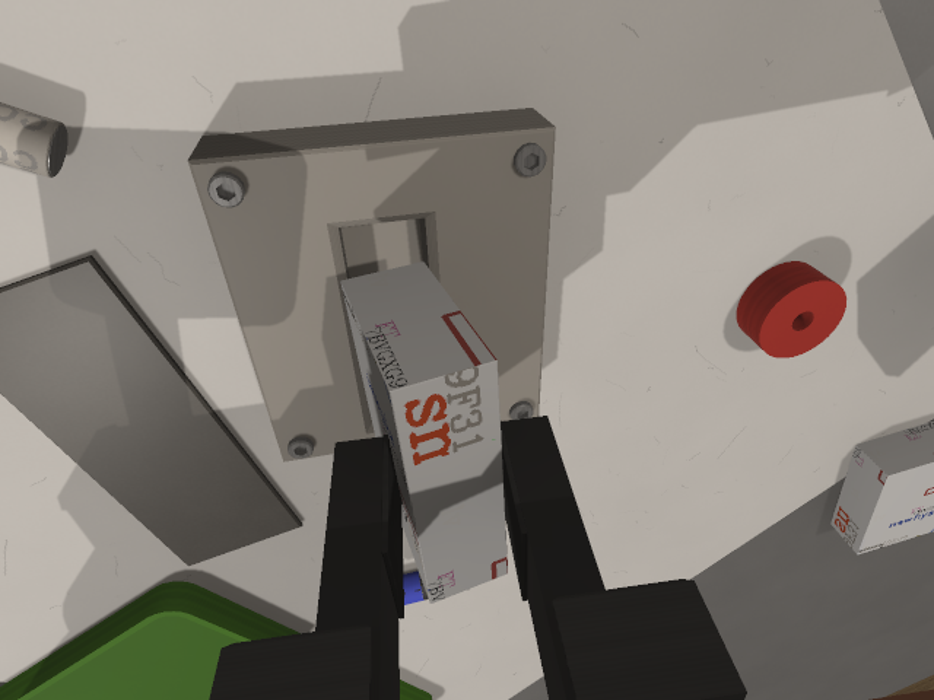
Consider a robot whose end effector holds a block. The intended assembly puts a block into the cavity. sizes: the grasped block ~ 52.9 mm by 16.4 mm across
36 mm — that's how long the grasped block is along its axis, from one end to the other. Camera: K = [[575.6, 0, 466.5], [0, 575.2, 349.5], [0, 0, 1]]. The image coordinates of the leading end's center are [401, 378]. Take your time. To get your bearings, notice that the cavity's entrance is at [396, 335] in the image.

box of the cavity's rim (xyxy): [338, 221, 441, 427]
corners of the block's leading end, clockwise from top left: [340, 280], [423, 261], [447, 453], [383, 474]
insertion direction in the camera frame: [-0.20, -0.58, 0.79]
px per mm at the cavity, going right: 4.3
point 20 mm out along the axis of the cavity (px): [406, 390]
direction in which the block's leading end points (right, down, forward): [-0.36, -0.52, 0.78]
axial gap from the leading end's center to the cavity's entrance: 12.3 mm
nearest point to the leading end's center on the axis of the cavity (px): [402, 367]
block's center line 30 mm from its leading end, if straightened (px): [419, 483]
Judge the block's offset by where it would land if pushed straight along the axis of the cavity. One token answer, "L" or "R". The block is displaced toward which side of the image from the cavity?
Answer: L
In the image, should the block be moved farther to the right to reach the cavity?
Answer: Yes
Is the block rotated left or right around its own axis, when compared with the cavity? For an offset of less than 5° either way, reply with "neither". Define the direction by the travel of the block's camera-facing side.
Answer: neither
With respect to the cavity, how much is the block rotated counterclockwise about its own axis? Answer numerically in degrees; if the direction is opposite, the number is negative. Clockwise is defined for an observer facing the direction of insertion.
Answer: 2
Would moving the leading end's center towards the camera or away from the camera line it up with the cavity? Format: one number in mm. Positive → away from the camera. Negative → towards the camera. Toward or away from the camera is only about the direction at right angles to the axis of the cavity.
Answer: -2.9
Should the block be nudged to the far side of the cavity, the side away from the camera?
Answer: No
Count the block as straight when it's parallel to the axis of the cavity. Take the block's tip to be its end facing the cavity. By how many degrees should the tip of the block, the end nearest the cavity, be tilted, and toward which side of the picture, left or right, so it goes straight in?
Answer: 10° to the right
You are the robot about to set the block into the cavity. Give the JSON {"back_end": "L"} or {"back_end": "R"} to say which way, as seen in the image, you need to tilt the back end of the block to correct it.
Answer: {"back_end": "L"}
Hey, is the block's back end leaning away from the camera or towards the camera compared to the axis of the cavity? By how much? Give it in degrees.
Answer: towards, 1°
